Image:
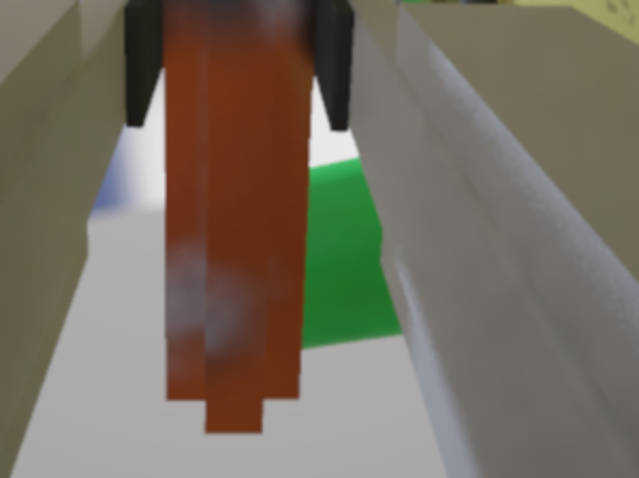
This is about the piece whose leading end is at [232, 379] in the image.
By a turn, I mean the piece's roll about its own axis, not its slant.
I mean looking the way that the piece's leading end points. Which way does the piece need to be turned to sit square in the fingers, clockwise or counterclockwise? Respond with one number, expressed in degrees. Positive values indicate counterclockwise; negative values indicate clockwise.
-2
